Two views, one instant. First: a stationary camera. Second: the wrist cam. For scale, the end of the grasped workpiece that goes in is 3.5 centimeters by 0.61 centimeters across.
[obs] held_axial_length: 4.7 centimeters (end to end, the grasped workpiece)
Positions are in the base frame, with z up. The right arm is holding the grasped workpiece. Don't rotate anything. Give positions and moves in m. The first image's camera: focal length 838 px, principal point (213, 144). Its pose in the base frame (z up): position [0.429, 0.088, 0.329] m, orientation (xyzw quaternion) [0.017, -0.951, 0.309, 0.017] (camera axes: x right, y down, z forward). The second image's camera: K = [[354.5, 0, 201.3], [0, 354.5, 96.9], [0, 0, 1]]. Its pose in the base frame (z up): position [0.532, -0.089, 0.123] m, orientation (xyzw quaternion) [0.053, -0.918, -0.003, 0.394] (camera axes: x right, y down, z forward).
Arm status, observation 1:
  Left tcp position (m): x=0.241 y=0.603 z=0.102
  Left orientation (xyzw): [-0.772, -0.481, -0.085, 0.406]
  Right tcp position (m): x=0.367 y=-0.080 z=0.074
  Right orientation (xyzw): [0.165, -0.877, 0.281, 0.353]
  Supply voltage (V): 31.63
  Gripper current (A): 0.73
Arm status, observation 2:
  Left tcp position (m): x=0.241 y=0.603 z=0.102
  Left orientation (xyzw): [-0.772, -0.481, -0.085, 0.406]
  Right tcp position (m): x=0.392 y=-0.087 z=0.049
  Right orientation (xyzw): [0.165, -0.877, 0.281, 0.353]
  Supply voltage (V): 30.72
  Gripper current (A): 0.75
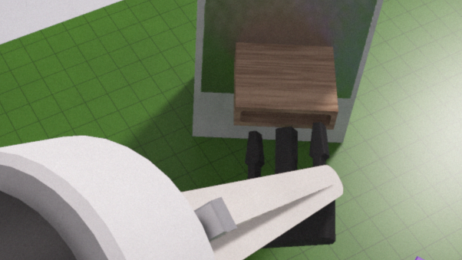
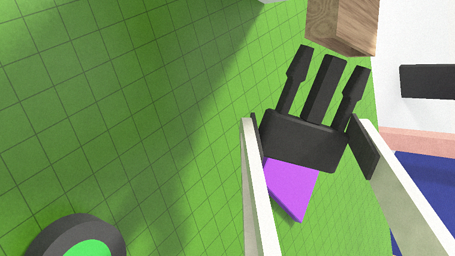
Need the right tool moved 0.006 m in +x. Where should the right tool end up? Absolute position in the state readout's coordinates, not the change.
x=0.398 y=-0.087 z=0.049
